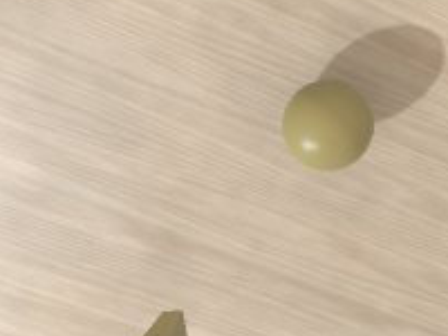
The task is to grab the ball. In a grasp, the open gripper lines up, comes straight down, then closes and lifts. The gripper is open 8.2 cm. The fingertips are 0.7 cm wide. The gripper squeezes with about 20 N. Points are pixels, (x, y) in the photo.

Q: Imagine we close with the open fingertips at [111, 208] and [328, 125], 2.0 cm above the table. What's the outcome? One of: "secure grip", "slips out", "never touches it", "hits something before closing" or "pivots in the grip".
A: hits something before closing
